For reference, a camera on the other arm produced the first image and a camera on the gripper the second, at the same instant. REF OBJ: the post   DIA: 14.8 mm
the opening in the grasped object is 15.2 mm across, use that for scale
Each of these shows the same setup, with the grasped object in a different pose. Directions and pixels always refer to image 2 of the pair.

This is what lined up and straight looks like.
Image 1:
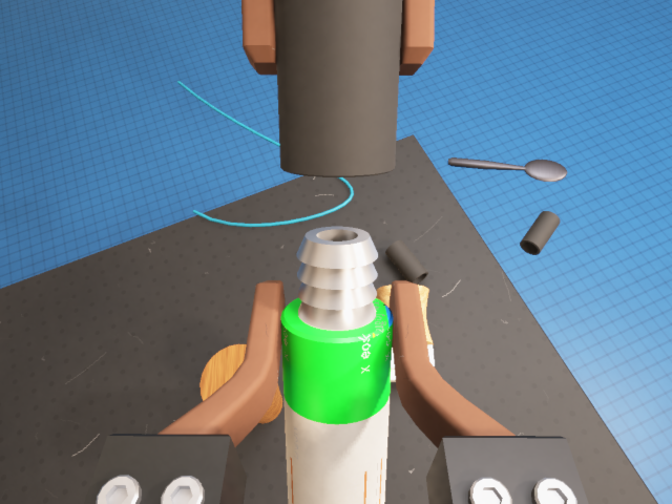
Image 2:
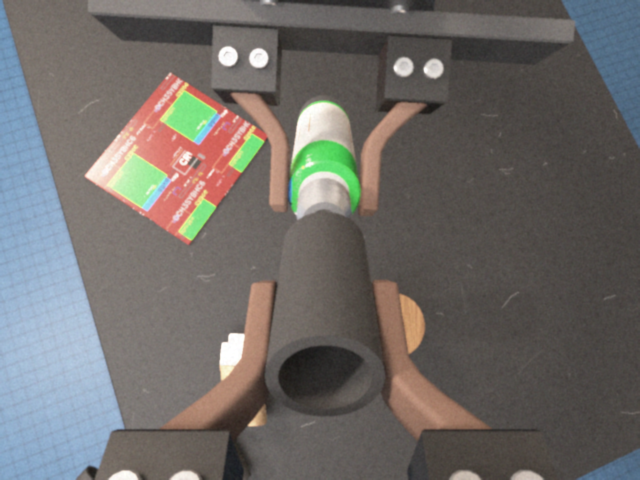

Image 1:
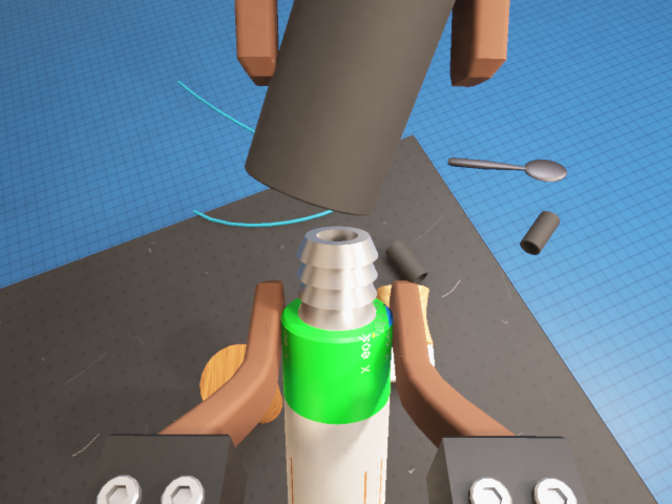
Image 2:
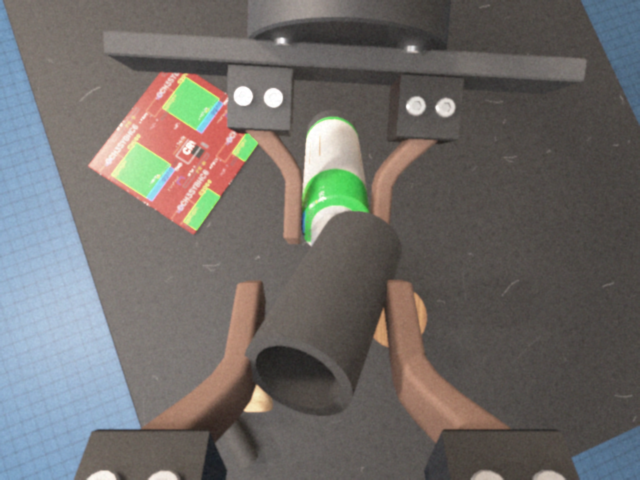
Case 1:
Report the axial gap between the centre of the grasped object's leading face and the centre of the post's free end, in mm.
10.7 mm

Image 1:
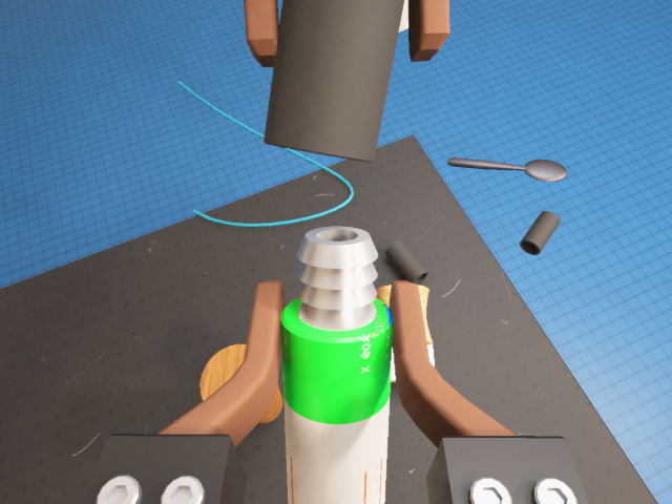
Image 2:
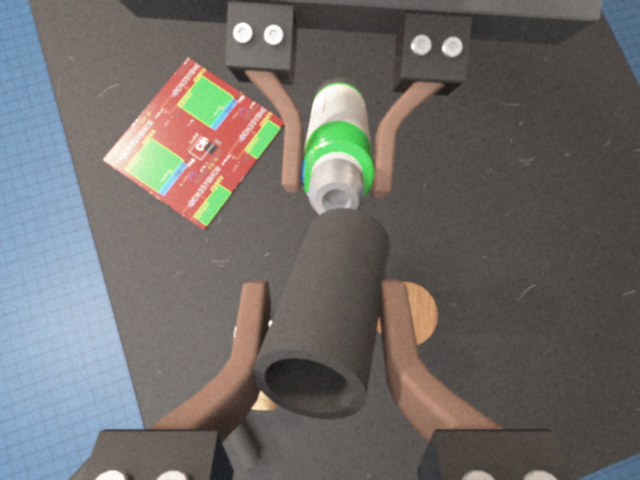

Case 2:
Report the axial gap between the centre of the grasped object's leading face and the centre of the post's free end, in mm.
14.1 mm

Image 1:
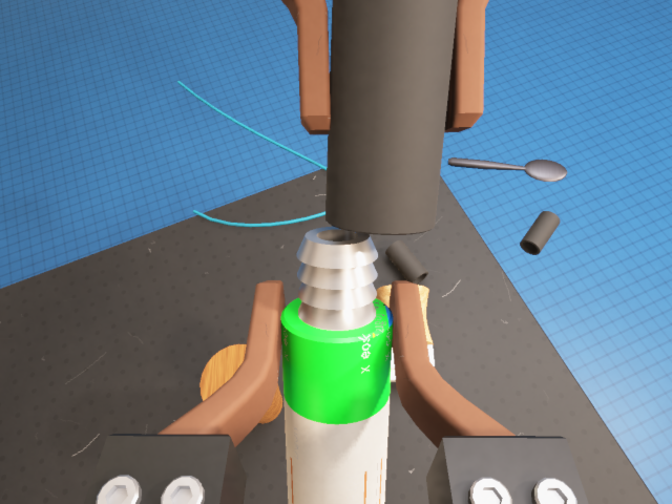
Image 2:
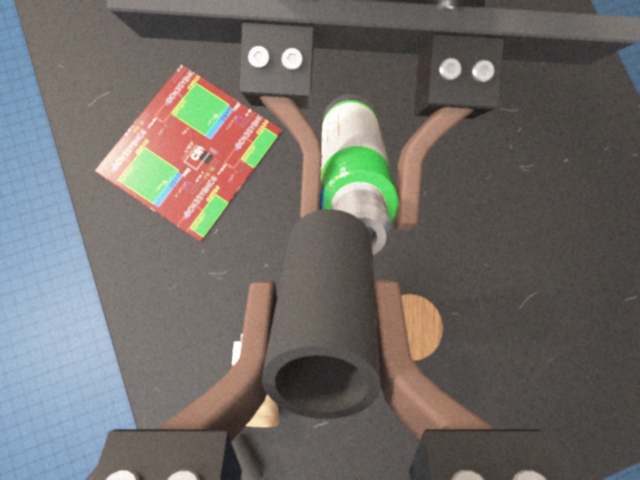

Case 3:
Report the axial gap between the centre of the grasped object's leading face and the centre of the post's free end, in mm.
2.3 mm

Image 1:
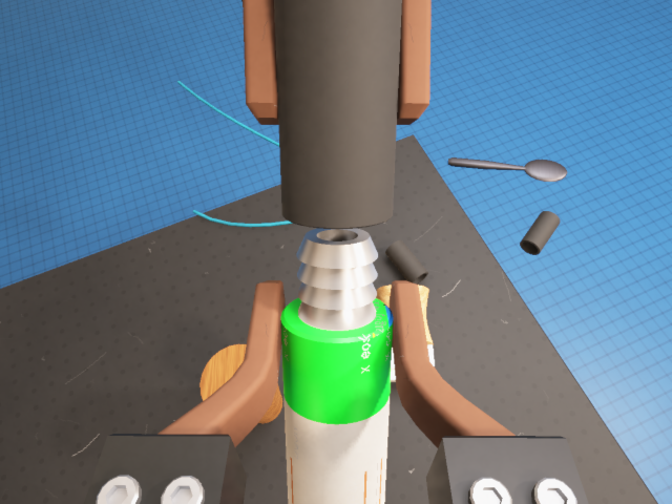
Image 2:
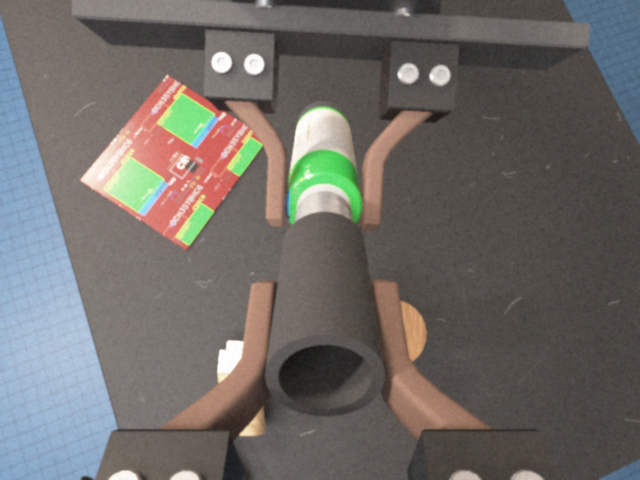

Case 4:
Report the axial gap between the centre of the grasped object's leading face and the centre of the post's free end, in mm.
3.8 mm
